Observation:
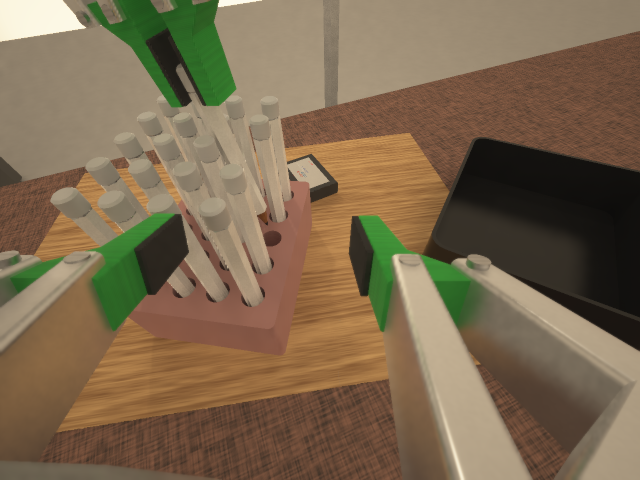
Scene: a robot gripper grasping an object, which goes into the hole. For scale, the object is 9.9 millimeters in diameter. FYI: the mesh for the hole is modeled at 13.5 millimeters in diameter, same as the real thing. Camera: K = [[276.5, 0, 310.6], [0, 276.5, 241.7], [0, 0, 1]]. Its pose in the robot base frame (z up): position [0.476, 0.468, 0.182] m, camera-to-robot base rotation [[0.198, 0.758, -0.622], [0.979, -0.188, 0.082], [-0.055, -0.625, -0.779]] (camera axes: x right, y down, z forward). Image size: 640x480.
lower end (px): (267, 224)
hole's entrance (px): (271, 238)
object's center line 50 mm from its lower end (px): (236, 163)
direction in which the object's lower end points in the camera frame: [0.21, 0.61, 0.76]
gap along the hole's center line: 0.14 cm
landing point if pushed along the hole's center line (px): (267, 226)
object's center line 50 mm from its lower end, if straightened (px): (250, 161)

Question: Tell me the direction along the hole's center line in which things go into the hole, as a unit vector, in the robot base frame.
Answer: [0.00, 0.00, -1.00]

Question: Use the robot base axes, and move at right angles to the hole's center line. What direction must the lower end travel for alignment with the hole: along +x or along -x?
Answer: +x

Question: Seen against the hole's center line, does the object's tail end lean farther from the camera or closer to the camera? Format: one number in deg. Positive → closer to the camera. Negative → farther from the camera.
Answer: -2.8

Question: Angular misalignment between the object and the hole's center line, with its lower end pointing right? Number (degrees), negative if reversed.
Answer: 8.8

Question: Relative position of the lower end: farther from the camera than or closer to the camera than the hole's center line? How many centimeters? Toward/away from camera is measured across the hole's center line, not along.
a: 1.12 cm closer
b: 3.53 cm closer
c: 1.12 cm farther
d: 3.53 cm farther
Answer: c

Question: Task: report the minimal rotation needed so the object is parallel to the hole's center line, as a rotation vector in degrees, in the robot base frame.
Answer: [-9, 2, 0]

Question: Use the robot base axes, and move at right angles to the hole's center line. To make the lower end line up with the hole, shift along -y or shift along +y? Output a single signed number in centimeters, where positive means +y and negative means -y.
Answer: 0.11
